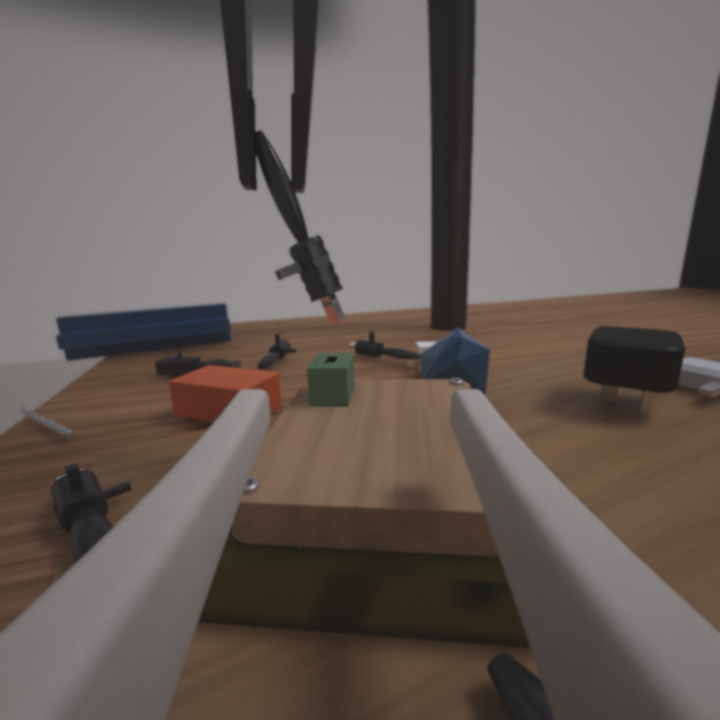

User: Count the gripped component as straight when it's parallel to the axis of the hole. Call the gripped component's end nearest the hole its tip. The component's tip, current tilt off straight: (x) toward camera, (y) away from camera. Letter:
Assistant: x
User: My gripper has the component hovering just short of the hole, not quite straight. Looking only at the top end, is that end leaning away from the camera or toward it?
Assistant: Away from the camera.
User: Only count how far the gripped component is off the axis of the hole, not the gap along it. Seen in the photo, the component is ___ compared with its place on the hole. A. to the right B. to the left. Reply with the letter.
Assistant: A
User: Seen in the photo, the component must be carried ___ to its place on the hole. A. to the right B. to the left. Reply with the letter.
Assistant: B
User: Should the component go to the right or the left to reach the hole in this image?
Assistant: The left
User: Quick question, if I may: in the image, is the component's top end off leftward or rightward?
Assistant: It is off 21° leftward.
